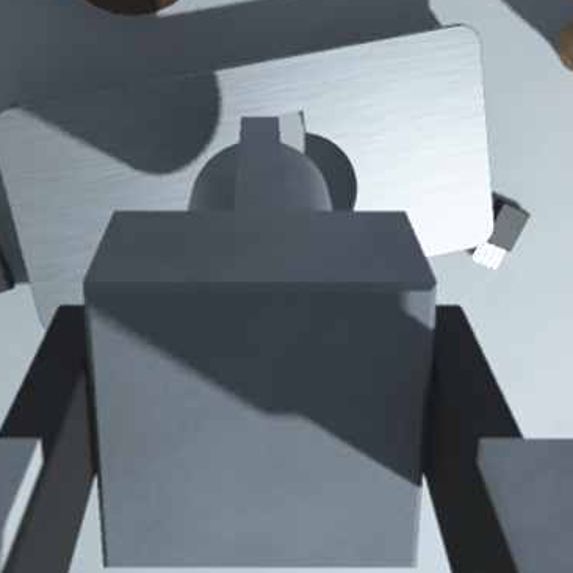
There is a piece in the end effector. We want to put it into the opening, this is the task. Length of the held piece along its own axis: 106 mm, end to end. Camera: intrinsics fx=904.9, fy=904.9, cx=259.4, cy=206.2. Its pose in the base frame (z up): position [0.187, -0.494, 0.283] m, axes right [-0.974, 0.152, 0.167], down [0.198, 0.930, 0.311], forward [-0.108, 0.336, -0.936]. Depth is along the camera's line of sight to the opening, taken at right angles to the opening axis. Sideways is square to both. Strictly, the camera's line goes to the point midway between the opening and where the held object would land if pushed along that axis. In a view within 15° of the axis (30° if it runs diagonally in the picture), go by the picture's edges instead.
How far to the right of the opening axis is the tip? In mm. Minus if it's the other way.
-10.8
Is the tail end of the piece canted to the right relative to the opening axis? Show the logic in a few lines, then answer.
Tip at x=259, y=207
50 mm back along its center line: x=259, y=286
If it were straight, that would be at x=298, y=279
The difference has a component of 36.5 px to the left
At about 4.67 px/mm, that's 36.5 / 4.67 = 7.8 mm
Its tail end leans asin(7.8 / 50) = 9° that way, so its tip points to the right
So: no
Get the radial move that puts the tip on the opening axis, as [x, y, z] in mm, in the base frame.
[-15.8, 10.8, 0.0]
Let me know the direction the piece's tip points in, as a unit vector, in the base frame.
[-0.17, 0.00, -0.99]
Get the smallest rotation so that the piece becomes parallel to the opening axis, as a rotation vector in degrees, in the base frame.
[0, -10, 0]
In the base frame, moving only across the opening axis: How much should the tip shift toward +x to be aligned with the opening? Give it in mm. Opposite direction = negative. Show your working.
Move to the right ≈ 10.8 mm, along [-0.93, -0.36, 0.00]
Move further from the camera ≈ 15.8 mm, along [-0.36, 0.93, 0.00]
x: 10.8 × -0.93 + 15.8 × -0.36 = -15.7 mm
So: -15.7
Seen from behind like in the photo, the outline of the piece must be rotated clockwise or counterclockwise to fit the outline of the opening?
counterclockwise
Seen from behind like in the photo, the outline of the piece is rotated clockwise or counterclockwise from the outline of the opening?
clockwise
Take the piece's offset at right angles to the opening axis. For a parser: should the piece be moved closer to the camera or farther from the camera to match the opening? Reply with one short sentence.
It should be moved farther from the camera.
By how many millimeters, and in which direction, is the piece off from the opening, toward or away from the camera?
15.8 mm toward the camera
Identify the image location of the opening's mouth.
x=296, y=193
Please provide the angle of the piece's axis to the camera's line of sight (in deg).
20°
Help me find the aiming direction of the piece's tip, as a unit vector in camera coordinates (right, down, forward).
[0.00, -0.34, 0.94]
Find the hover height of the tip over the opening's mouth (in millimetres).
35.1 mm
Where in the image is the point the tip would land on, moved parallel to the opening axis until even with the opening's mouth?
x=240, y=170
